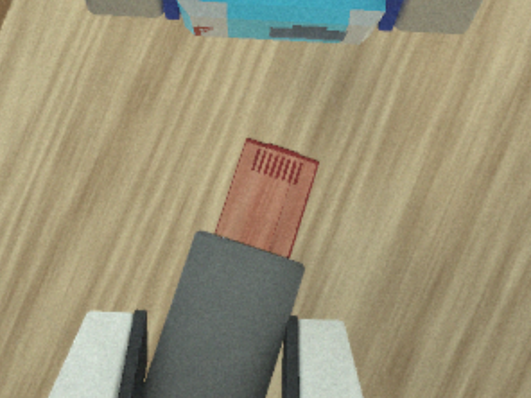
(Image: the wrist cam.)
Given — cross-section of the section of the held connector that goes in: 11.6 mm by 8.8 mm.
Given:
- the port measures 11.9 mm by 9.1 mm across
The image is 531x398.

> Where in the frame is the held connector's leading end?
[282, 150]
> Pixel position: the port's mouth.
[307, 34]
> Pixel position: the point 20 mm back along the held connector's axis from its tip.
[240, 279]
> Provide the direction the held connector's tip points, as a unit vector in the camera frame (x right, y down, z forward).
[0.30, -0.93, 0.23]
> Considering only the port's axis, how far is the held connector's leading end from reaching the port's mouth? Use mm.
18.4 mm
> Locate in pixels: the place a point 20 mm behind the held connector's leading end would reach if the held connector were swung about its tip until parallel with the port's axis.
[276, 285]
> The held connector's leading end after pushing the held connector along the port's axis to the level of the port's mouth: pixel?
[287, 34]
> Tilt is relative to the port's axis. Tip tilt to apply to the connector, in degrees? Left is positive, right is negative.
+15°
